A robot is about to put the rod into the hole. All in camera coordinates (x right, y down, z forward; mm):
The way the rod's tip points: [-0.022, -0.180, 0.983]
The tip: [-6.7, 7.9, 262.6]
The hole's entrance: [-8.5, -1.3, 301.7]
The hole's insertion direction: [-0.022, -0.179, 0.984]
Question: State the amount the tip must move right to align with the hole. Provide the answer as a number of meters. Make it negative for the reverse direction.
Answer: -0.001
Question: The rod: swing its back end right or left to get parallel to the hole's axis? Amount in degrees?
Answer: 0°
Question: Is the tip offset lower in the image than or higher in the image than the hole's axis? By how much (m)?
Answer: Lower, 0.002 m
